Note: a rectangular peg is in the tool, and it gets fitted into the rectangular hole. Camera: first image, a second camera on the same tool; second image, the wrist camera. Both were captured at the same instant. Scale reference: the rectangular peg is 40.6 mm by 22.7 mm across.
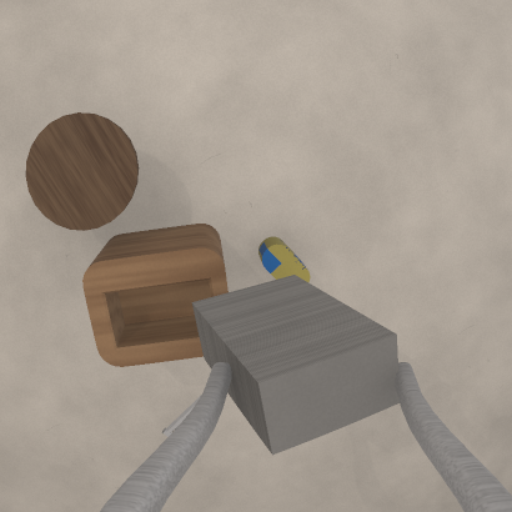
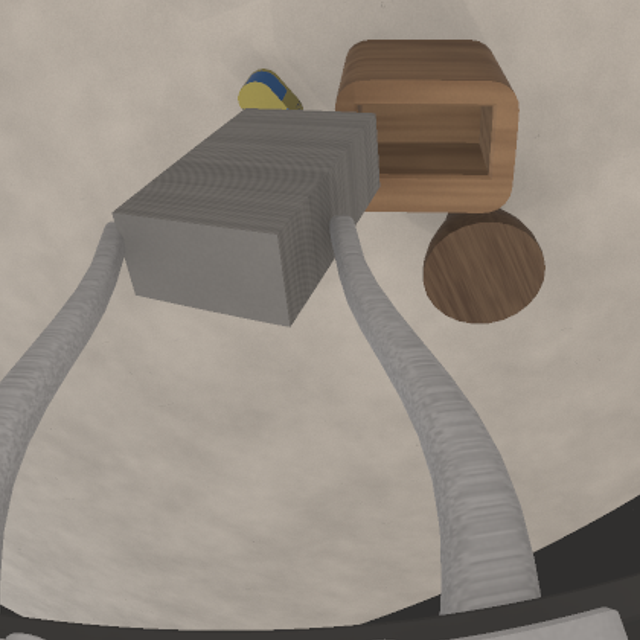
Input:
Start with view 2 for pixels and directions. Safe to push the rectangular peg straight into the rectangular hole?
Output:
Not yet. Swing the rectangular peg's back end 14.8° right, pivoting on its tip. Roll it 2.5° clockwise, as seen from its back end. Shift the rectangular peg 33.8 mm right and 1.2 mm closer to the camera. Then slide it straight in.

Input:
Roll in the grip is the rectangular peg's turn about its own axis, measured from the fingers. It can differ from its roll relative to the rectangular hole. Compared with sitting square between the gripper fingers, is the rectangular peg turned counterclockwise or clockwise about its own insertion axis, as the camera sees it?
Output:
Counterclockwise

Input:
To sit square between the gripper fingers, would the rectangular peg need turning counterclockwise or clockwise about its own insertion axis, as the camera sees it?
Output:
Clockwise

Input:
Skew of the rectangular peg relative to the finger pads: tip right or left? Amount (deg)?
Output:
26.8° right

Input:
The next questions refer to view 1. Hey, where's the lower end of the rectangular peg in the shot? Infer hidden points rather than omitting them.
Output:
[249, 316]

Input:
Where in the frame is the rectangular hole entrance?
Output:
[161, 315]

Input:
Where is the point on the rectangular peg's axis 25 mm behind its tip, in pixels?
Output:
[275, 340]

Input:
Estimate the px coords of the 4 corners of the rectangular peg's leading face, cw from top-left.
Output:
[191, 302], [294, 274], [301, 328], [204, 358]

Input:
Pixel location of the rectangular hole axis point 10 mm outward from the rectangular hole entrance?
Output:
[159, 325]

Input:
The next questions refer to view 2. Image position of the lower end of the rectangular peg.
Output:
[311, 146]

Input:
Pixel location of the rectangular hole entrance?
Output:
[425, 142]

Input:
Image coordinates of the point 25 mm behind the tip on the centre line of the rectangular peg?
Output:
[276, 183]

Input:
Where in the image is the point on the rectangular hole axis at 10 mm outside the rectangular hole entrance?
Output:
[427, 156]

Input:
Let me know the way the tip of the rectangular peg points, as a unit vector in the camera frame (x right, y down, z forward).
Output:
[0.44, -0.48, 0.76]

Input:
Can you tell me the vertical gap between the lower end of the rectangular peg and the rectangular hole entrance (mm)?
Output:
7.9

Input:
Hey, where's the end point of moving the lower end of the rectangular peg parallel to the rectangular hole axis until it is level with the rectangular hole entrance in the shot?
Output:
[314, 135]

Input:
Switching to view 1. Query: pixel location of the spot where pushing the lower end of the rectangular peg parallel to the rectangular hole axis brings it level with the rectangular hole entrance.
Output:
[247, 309]

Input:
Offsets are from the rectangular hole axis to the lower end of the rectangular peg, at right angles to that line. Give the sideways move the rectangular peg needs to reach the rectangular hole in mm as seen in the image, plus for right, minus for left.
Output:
-33.7 mm

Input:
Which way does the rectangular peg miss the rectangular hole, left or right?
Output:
right
